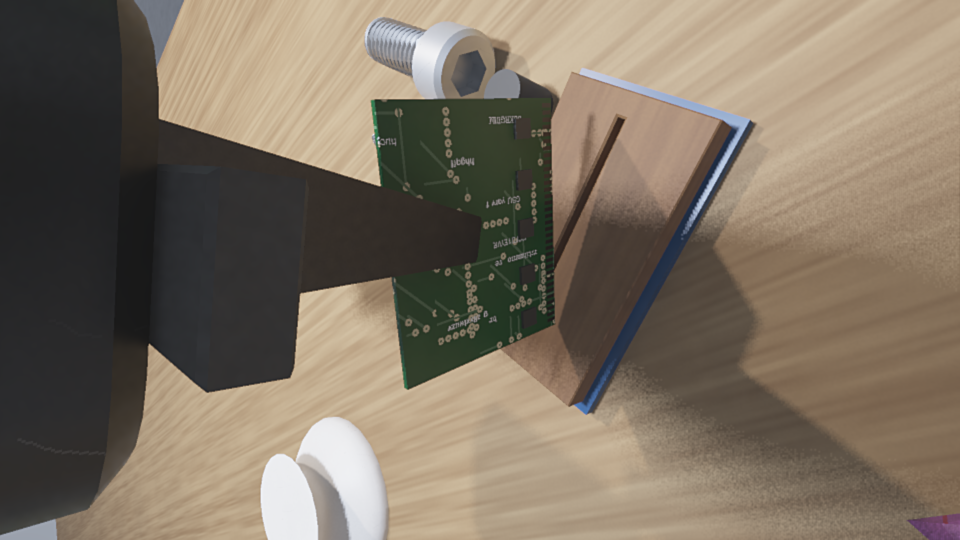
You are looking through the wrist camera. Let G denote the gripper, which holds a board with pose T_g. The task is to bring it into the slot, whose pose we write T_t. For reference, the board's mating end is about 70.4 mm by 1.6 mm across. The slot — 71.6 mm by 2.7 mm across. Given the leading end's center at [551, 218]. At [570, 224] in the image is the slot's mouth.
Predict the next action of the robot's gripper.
Swing the board's tail end 14.5 degrees toward the top of the picture and 6.9 degrees toward the viewer, pivoting on its leading end. Roll it 19.9 degrees clockwise, as seen from its tail end. Move the board 1.2 mm toward the bottom of the picture and 0.7 mm toward the viewer. Then push it straight in.
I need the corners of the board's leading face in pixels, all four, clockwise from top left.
[547, 103], [551, 102], [555, 320], [551, 319]
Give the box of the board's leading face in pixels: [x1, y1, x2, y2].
[547, 102, 555, 320]
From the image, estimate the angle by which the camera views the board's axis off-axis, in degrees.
42.3
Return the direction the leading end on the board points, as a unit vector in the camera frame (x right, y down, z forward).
[0.76, -0.23, 0.62]
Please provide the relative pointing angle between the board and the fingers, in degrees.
16.1
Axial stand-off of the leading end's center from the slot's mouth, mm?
10.6 mm
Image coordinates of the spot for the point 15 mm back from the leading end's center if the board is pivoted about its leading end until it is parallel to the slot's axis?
[522, 213]
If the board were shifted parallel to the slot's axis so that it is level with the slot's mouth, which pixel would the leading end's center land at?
[569, 220]
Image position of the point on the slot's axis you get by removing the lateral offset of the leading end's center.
[552, 222]
